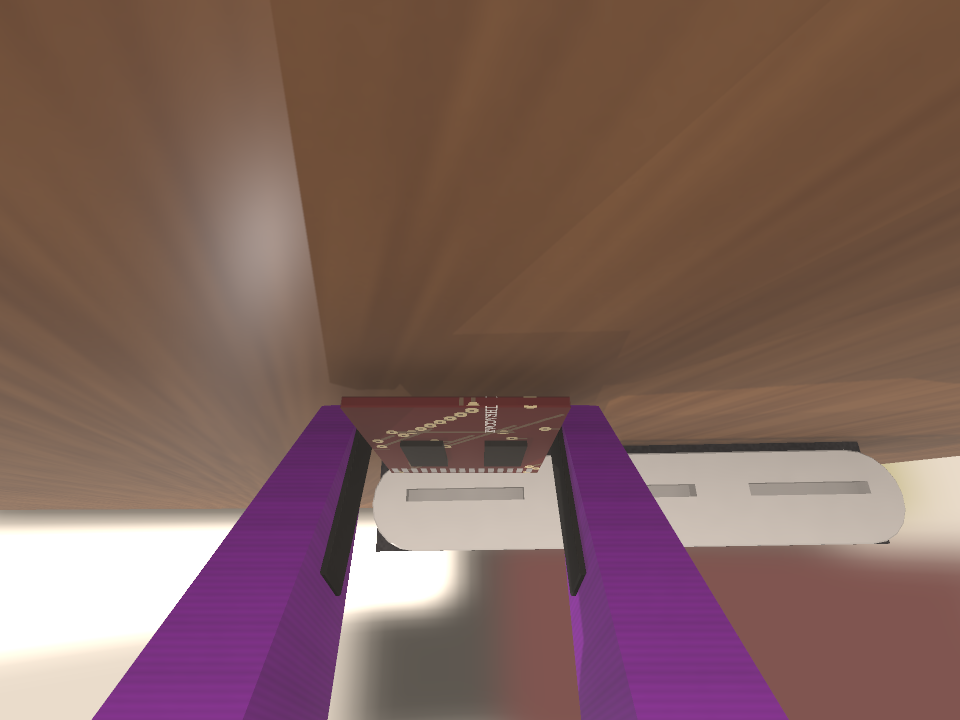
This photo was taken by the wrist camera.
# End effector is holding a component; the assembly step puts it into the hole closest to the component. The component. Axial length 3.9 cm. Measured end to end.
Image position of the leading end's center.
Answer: (464, 469)

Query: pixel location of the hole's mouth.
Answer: (465, 494)

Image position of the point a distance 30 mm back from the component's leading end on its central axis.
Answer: (458, 422)

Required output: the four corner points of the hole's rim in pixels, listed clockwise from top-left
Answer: (406, 488), (523, 486), (524, 499), (406, 501)

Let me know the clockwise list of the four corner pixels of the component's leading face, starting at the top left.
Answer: (392, 465), (536, 465), (537, 473), (391, 473)

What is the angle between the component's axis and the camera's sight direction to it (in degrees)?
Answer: 13°

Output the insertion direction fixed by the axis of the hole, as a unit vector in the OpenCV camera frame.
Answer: [0.02, 0.35, 0.94]

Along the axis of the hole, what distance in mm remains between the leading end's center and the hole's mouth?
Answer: Hard to tell from nearly end-on: about 21 to 35 mm. A look from the side would settle it.

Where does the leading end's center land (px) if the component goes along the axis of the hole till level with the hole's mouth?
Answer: (470, 481)

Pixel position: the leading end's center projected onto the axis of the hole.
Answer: (457, 485)

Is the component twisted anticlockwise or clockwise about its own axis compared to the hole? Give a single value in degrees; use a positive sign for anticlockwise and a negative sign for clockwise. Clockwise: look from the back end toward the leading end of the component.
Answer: -1

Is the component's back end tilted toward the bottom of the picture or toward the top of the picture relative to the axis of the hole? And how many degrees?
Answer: Up, 7°

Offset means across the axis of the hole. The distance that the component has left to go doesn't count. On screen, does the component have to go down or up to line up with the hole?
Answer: Down
